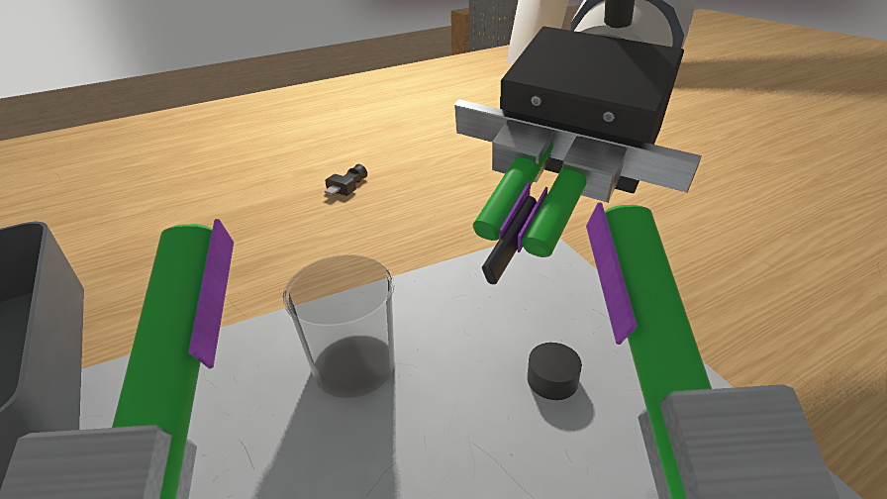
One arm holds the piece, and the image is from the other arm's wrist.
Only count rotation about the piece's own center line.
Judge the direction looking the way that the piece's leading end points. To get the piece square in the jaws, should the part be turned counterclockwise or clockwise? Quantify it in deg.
counterclockwise, 17°

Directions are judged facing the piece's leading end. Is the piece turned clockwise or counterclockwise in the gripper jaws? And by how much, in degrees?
counterclockwise, 17°
